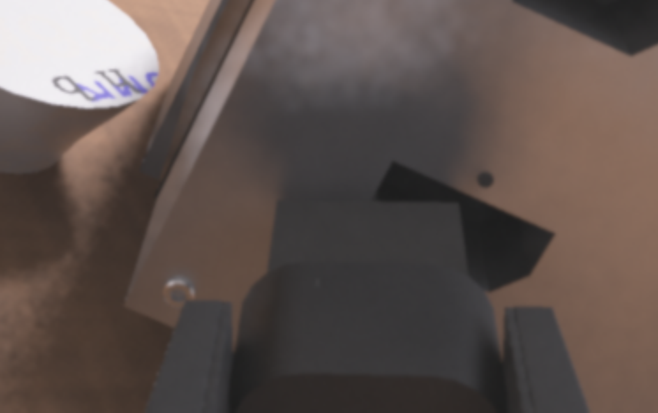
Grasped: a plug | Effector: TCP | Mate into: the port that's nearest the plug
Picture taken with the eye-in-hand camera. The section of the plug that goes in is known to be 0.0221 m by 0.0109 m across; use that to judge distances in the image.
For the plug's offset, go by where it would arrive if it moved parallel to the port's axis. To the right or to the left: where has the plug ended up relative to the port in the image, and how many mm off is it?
To the left, 10.7 mm
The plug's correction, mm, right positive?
10.7 mm
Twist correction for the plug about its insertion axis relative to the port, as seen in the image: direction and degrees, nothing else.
clockwise 26°
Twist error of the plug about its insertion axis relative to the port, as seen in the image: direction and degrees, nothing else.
counterclockwise 26°
